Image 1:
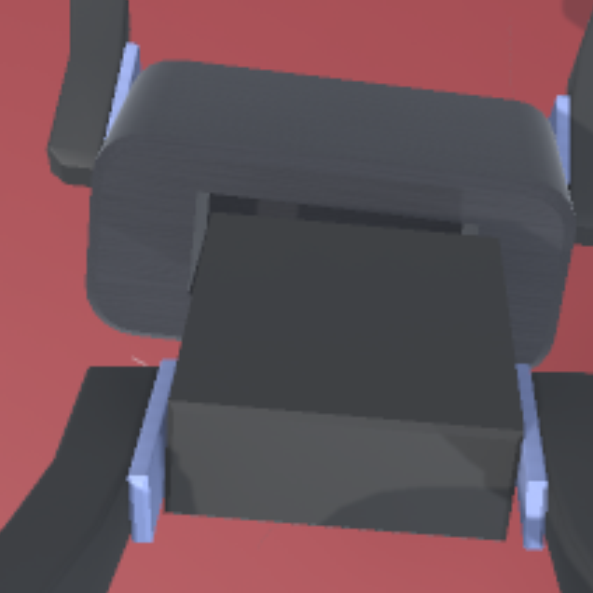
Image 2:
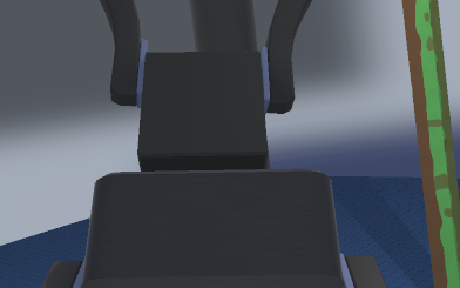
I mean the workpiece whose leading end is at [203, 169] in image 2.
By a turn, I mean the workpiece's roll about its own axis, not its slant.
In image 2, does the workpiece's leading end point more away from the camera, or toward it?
toward
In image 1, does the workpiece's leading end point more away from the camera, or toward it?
away
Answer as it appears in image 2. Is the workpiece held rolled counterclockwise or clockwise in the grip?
counterclockwise
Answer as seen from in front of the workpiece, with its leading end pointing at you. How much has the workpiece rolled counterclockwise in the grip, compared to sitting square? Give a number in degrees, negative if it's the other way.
5
